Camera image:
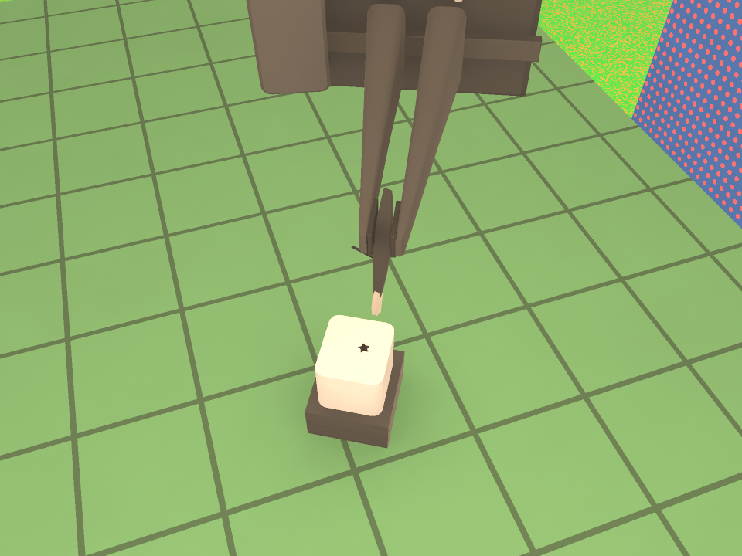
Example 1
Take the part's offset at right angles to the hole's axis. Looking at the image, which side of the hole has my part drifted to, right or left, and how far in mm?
Right, 4.4 mm
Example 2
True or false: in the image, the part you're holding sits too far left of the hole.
False
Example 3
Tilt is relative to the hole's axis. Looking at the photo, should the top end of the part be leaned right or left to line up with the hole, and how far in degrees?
Left, 3°
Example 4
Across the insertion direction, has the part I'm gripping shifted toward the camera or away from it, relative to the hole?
It has shifted away from the camera.
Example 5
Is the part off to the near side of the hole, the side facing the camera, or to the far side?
far
